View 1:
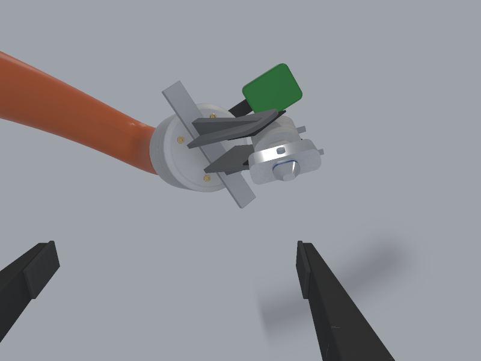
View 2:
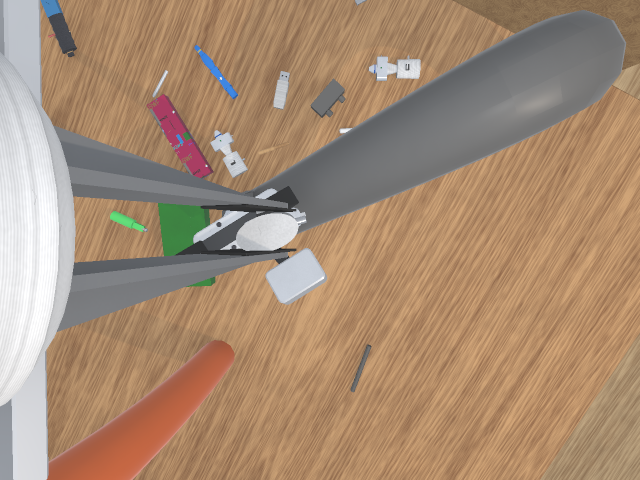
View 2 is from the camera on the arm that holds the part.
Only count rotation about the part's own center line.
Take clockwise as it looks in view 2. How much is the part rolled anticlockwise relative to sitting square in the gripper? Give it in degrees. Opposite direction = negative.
16
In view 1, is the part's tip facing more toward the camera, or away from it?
toward
